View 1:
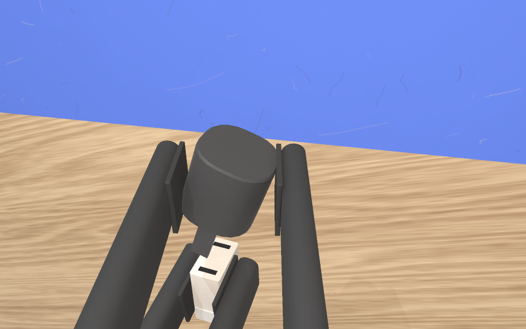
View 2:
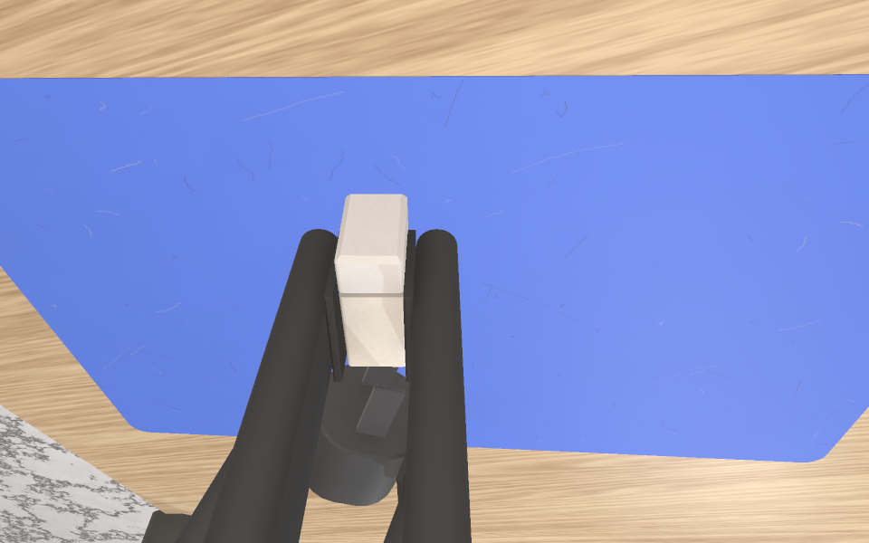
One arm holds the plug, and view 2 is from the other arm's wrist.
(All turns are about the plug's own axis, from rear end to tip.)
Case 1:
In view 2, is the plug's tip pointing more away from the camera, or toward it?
Toward
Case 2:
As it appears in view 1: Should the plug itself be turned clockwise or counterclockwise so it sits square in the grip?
Counterclockwise
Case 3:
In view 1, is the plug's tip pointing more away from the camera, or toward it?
Away
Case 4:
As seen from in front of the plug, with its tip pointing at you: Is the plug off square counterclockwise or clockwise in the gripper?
Counterclockwise
